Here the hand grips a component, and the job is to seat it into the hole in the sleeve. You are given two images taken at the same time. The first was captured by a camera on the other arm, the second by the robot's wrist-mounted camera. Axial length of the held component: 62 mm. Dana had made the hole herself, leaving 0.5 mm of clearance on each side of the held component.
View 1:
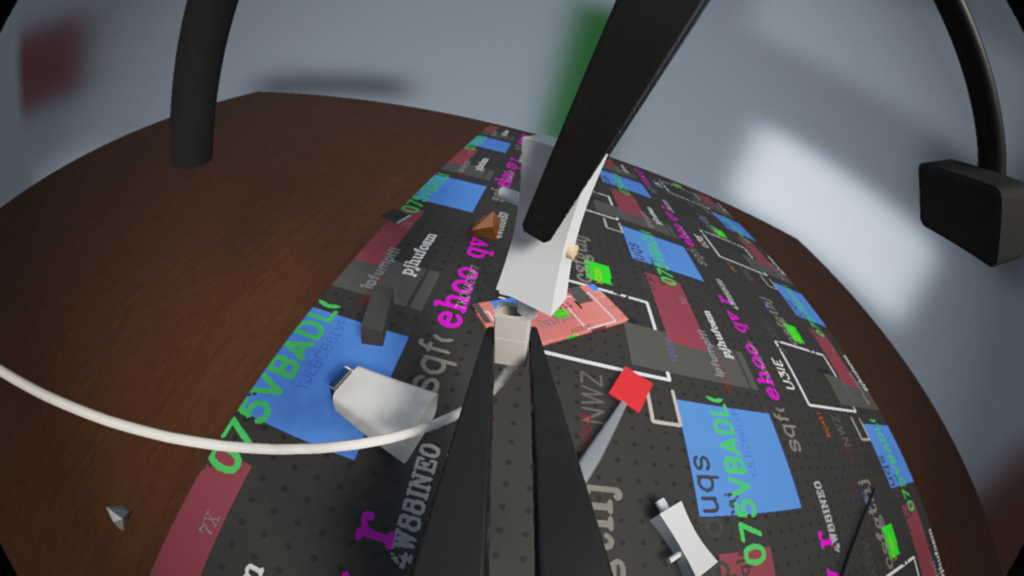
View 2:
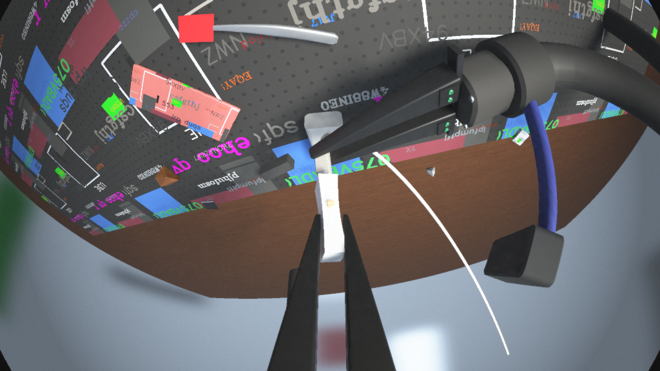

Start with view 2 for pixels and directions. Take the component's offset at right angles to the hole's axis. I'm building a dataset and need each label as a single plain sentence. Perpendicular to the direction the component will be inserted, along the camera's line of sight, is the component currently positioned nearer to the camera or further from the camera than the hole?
It is positioned nearer to the camera.
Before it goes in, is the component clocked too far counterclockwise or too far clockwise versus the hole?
clockwise
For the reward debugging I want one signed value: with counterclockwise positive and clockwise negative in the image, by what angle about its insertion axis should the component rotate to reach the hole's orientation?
21°
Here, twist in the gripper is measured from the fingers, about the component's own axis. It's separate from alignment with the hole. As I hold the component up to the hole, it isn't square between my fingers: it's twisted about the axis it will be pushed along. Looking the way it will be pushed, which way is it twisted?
Clockwise
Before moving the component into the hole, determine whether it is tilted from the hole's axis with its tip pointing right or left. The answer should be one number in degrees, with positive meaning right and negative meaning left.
0
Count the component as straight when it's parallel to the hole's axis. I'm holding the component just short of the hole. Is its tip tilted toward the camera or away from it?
Away from the camera.
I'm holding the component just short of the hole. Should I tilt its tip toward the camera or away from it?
Toward the camera.
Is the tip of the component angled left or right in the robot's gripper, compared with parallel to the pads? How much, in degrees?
5° left
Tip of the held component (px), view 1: (526, 313)
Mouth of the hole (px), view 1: (513, 310)
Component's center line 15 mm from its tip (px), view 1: (534, 279)
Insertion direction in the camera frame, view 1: [-0.03, 0.84, 0.55]
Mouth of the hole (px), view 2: (324, 175)
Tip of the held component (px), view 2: (324, 172)
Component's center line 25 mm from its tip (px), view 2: (327, 203)
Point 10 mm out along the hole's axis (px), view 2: (325, 187)
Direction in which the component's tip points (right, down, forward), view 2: [-0.09, -0.84, 0.54]
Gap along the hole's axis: 1 mm
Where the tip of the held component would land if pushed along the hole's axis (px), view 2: (324, 171)
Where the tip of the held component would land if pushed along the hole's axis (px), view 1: (526, 314)
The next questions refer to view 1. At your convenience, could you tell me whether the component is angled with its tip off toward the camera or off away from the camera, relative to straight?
Away
